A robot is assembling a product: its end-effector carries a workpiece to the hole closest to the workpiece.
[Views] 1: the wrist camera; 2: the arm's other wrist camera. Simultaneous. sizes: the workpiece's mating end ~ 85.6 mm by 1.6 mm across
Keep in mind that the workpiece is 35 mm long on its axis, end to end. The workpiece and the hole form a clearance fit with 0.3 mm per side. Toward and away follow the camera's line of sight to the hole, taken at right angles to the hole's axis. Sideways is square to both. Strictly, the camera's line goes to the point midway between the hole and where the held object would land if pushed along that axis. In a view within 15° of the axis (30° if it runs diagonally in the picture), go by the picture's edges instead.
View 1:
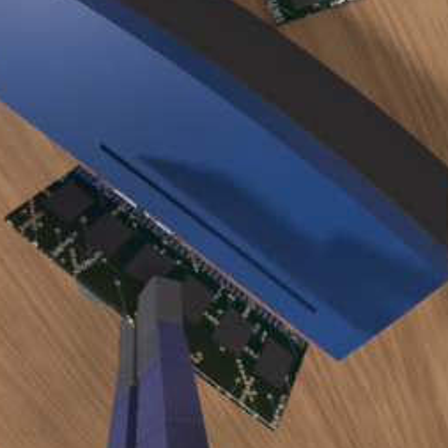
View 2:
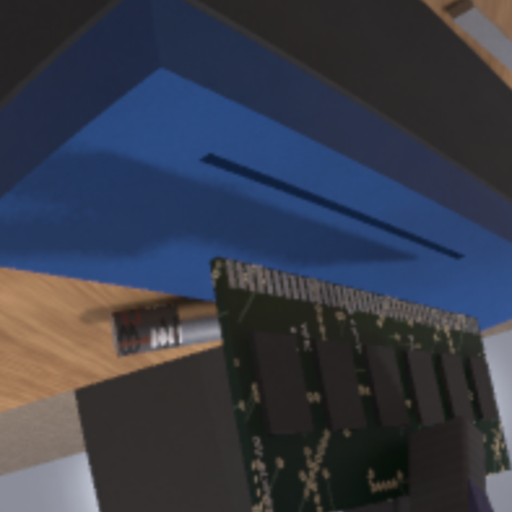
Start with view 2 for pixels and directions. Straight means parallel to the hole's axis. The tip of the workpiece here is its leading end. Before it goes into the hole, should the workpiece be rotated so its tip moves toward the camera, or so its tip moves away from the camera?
It should be rotated so its tip moves away from the camera.
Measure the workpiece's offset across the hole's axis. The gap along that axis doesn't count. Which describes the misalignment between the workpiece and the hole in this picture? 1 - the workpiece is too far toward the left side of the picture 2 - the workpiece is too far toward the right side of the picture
1
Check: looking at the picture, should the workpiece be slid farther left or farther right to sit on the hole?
Farther right
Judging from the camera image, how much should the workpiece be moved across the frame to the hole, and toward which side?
1.6 mm toward the right
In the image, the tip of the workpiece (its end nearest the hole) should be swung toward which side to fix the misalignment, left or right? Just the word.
left
